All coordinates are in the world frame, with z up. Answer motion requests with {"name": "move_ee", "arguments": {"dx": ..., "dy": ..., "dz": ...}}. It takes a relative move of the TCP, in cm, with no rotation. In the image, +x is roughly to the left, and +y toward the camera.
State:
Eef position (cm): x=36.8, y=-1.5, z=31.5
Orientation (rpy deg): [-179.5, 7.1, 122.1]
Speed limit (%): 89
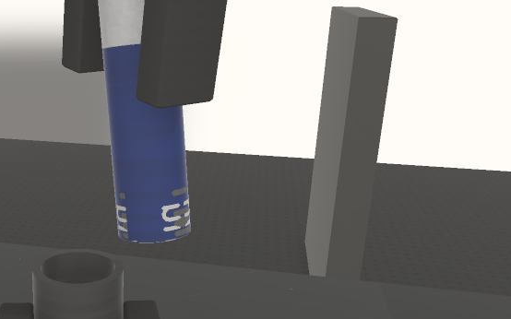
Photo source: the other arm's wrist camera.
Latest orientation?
[-179.5, 7.1, 122.1]
